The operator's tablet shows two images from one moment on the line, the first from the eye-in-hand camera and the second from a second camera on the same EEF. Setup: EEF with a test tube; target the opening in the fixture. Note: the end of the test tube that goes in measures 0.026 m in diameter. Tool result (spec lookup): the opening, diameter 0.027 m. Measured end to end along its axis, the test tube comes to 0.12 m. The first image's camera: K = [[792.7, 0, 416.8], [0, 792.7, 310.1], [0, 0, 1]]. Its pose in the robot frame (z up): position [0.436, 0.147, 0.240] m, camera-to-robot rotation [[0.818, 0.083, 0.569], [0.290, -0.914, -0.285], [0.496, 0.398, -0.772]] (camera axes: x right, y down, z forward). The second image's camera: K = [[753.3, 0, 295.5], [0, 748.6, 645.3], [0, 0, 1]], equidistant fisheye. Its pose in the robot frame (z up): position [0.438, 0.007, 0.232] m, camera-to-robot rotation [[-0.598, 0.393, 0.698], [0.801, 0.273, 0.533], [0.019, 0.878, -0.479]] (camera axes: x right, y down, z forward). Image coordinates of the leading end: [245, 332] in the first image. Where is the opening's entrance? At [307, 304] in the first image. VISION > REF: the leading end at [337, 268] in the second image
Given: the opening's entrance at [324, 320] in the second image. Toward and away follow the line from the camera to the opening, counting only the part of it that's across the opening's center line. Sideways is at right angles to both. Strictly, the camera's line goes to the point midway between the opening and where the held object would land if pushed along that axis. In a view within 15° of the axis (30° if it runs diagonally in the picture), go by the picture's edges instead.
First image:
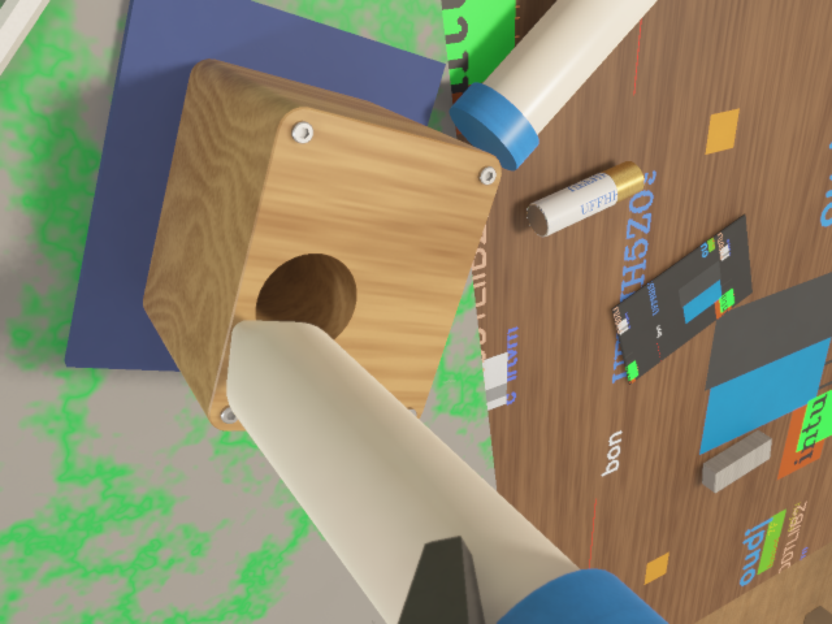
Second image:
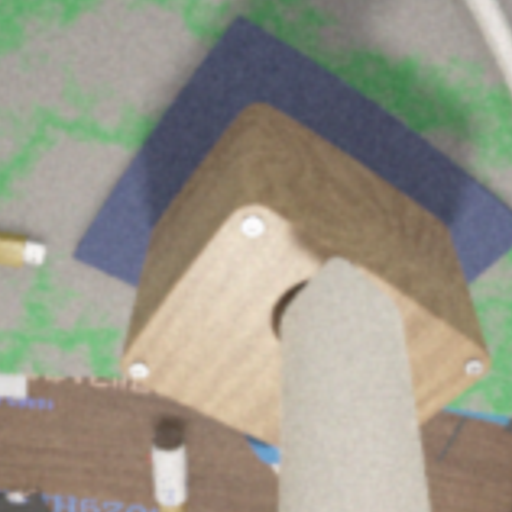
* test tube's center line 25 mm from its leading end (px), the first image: [287, 380]
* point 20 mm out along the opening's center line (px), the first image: [342, 339]
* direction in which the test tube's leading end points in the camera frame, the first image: [-0.53, -0.39, 0.75]
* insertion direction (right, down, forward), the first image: [-0.50, -0.40, 0.77]
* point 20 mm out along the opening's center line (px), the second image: [327, 369]
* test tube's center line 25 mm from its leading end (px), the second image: [342, 333]
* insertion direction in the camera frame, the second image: [-0.02, -0.88, 0.48]
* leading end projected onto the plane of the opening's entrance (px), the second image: [336, 265]
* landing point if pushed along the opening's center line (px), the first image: [242, 329]

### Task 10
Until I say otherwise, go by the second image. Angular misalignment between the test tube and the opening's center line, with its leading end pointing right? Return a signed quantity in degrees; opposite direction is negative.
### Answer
1

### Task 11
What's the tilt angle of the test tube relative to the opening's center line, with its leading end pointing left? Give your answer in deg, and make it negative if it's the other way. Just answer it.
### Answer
-1

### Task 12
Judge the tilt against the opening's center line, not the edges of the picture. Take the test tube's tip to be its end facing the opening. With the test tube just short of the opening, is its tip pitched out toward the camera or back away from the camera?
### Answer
Out toward the camera

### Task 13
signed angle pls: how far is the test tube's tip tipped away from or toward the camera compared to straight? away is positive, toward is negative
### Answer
-2°

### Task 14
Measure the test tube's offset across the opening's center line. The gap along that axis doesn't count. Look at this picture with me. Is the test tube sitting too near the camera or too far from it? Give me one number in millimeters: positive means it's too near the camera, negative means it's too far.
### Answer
+16.5 mm

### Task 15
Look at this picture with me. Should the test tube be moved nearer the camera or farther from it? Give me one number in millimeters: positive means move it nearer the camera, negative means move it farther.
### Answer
-16.5 mm
